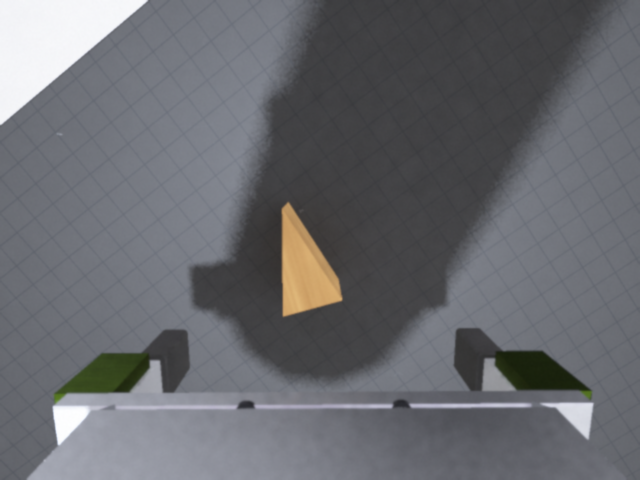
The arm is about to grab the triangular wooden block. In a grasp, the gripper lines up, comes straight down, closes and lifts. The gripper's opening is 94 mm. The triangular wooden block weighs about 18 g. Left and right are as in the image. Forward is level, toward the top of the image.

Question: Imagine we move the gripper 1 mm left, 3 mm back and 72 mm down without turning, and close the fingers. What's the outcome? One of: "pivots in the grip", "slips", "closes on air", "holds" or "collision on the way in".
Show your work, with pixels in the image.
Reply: Open fingertips: [231, 293] and [406, 293]
Their height above the table: 22 mm
Way in: clear.
The fingers overlap it by 16 mm from their tips.
Width at the pads: 29 mm
Once gripped, the pads press on it head-on.
Weight: about 18 g
Center of mass: [304, 266], 15 mm horizontally from the middle of where it's gripped
The pads can hold that.
Answer: holds

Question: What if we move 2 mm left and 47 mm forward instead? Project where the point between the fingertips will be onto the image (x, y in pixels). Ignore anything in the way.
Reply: [316, 216]

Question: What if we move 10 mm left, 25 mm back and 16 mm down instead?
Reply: [295, 387]

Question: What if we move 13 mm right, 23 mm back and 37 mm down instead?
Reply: [349, 359]

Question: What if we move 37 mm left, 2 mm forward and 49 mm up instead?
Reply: [160, 439]
